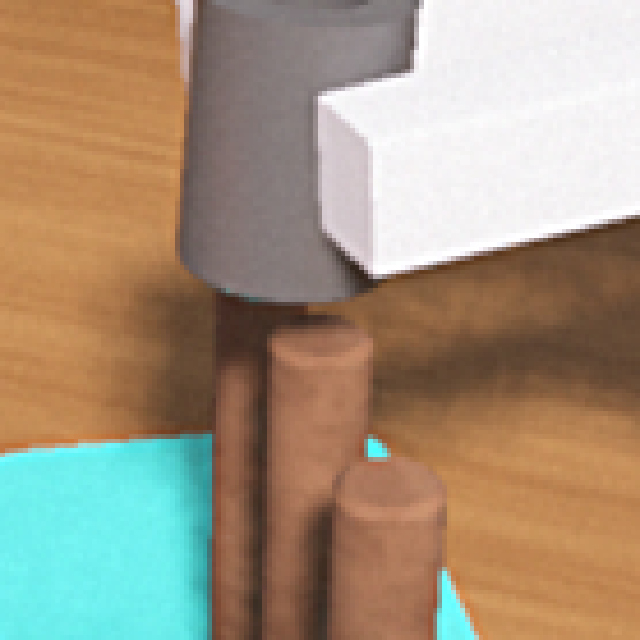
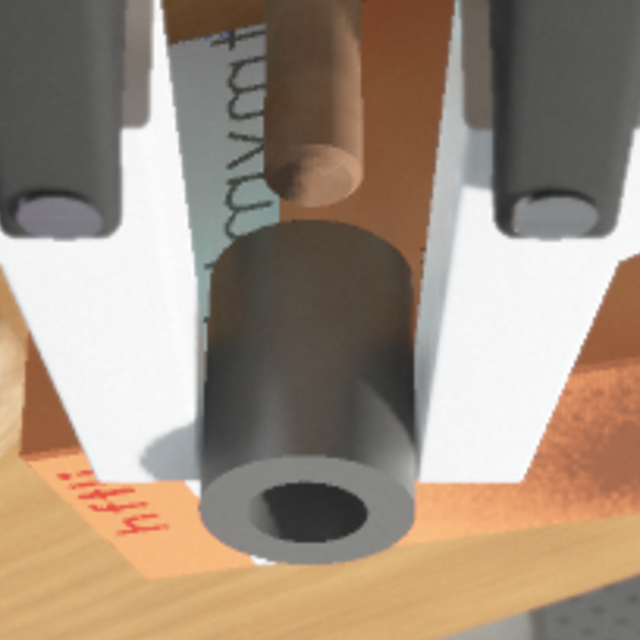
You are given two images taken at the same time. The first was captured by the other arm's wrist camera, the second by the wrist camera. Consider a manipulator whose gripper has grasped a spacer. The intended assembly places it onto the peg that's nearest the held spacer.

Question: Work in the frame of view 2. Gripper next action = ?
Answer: Tilt the spacer's back end 4.3 deg to the far side, pivoting on its leading end. Shift the spacer 3.2 mm to the near side. Then guide it straight on.
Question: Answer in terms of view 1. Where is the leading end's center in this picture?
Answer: (284, 257)
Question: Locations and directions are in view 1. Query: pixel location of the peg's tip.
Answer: (321, 334)
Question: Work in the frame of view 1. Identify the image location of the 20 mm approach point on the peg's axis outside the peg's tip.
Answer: (329, 95)
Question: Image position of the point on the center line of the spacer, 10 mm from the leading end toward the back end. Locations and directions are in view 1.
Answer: (295, 133)
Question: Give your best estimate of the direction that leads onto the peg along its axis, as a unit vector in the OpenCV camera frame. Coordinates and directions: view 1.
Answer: [-0.02, 0.92, 0.38]
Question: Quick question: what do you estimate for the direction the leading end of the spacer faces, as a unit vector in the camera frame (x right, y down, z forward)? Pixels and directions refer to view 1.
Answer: [-0.08, 0.94, 0.34]
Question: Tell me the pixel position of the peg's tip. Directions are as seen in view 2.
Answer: (313, 182)
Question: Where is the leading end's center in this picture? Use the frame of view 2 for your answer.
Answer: (311, 282)
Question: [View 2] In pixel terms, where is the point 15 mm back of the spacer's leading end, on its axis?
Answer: (308, 441)
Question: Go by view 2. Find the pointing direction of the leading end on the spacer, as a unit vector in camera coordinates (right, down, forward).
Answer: [0.02, -0.89, 0.45]
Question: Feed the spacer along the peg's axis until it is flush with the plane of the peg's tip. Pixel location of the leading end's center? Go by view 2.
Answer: (311, 206)
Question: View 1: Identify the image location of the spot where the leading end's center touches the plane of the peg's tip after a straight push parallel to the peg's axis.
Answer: (281, 342)
